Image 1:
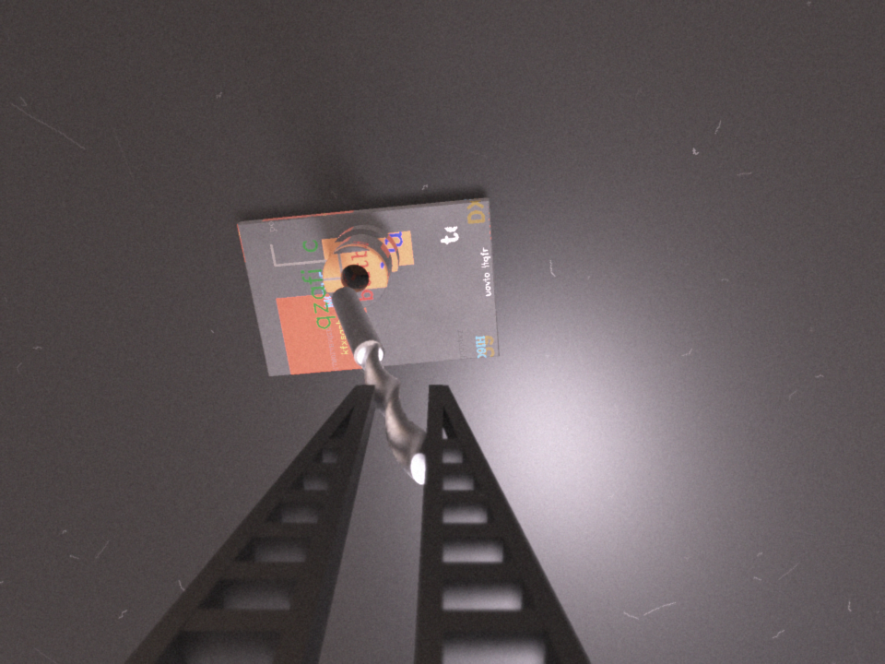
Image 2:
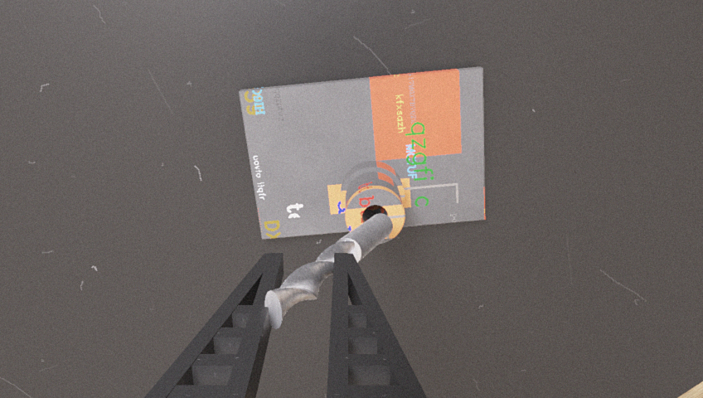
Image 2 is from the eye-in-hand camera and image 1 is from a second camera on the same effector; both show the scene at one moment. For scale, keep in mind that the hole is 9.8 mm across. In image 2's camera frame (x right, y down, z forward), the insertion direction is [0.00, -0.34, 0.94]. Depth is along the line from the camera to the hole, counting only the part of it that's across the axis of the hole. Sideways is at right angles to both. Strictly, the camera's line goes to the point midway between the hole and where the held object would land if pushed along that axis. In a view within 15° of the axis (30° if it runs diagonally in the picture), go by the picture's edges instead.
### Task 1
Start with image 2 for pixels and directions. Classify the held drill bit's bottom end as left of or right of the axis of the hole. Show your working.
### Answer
Leading end at [381, 225], hole at [375, 217]
Gap along the axis ≈ 14.2 mm
Pushed straight in, it lands at [379, 210]
Its miss has a component of 5.3 px right
Scale that way ≈ 2.74 px/mm
Offset = 5.3 / 2.74 = 1.9 mm
So: Right
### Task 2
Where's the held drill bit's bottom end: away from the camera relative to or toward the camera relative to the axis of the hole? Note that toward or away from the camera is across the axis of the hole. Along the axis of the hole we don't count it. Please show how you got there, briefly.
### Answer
Image 2: leading end at [381, 225], hole at [375, 217]
Image 1: leading end at [344, 297], hole at [354, 278]
Let g be the gap along the axis, d the offset away from image 2's camera, and s the offset to the right in image 2
s ≈ 1.9 mm
In image 2 it looks 2.9 mm out along the axis: 0.36 g + 0.93 d - 0.01 s = 2.9
In image 1 it looks 7.1 mm out along the axis: 0.29 g - 0.74 d + 0.6 s = 7.1
Solving: g = 14.4 mm, d = -2.4 mm
So: Toward
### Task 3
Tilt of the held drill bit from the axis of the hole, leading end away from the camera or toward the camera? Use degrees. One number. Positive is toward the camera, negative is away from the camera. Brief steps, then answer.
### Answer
Leading end at [381, 225]
50 mm back along its center line: [330, 265]
If it were straight, that would be at [392, 297]
The difference has a component of 34.1 px toward the camera
At about 3.46 px/mm, that's 34.1 / 3.46 = 9.9 mm
Its back end leans asin(9.9 / 50) = 11° that way, so its leading end points away from the camera
So: -11
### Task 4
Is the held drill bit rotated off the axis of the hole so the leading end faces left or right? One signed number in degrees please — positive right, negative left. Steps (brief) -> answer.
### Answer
Leading end at [381, 225]
50 mm back along its center line: [330, 265]
If it were straight, that would be at [392, 297]
The difference has a component of 57.1 px left
At about 3.86 px/mm, that's 57.1 / 3.86 = 14.8 mm
Its back end leans asin(14.8 / 50) = 17° that way, so its leading end points right
So: 17
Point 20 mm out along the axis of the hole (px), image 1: [345, 294]
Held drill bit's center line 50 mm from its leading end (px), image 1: [381, 380]
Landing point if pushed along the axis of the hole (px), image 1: [350, 286]
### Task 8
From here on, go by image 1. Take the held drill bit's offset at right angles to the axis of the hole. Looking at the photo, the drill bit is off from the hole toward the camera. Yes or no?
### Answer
No
